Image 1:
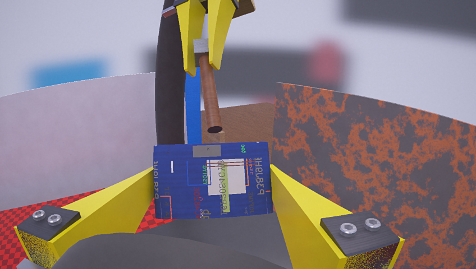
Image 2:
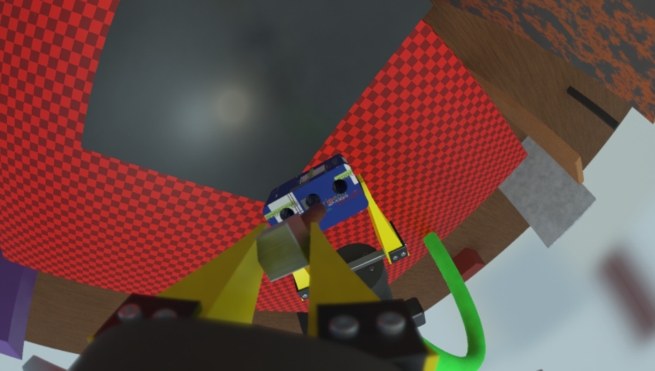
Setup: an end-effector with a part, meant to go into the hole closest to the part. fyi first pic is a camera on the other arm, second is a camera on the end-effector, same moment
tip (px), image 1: (214, 129)
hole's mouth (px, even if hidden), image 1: (212, 149)
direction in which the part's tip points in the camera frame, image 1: [0.18, 0.88, -0.43]
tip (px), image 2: (318, 210)
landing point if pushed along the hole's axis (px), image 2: (318, 203)
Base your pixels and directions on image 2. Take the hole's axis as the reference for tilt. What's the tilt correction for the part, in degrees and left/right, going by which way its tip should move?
11° left
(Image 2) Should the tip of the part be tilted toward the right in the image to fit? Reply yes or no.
no
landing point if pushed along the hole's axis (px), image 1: (215, 148)
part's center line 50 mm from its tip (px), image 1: (207, 74)
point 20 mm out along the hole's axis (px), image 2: (313, 211)
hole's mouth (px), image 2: (313, 201)
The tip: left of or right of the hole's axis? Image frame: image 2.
right
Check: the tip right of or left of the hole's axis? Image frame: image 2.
right
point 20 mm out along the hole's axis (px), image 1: (211, 120)
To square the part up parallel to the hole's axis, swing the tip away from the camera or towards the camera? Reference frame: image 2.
towards
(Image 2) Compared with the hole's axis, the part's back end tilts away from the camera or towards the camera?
towards
